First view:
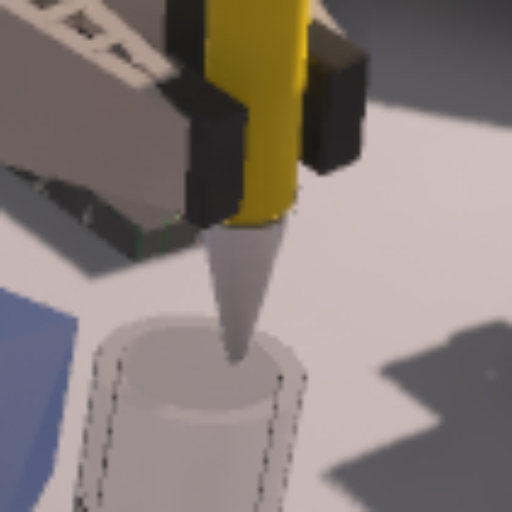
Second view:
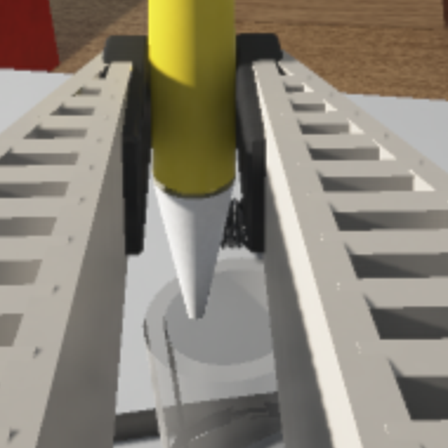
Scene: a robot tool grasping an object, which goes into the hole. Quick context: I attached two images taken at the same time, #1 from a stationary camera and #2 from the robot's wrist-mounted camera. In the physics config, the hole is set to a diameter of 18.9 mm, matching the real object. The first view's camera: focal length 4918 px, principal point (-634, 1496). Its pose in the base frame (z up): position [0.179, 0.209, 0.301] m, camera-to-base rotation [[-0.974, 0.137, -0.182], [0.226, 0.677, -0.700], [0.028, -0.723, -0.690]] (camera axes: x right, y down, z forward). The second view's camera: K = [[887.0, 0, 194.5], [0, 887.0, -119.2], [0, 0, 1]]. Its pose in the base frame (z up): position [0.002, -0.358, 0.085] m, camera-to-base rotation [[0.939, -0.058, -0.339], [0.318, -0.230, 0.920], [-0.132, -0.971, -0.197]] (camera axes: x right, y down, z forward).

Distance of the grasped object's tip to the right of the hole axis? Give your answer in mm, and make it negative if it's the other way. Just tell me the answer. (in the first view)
+4
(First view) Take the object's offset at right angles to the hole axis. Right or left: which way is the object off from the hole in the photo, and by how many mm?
Right, 4 mm
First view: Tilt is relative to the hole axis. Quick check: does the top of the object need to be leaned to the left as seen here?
No.
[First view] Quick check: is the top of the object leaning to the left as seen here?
Yes.
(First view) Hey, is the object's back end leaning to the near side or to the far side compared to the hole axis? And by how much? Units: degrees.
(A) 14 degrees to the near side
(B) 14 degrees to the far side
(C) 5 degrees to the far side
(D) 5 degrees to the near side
D
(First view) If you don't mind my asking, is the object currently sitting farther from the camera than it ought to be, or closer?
farther
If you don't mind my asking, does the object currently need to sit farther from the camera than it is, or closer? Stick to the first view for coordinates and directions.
closer
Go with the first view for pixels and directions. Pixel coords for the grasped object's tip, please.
(236, 357)
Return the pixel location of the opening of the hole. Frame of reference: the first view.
(200, 368)
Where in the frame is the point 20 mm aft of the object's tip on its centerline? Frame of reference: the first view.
(245, 208)
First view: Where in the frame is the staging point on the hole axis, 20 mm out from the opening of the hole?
(225, 213)
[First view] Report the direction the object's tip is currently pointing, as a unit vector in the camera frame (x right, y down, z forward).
[0.07, 0.68, 0.73]
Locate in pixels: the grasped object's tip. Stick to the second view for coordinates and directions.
(196, 313)
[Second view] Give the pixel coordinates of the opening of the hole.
(232, 313)
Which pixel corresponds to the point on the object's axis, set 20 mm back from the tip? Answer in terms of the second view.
(194, 181)
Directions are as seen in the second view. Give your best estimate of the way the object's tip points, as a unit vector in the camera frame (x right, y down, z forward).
[0.01, 0.98, 0.20]
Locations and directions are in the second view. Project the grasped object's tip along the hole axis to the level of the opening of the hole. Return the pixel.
(196, 315)
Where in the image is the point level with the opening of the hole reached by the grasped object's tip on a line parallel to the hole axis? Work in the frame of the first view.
(235, 359)
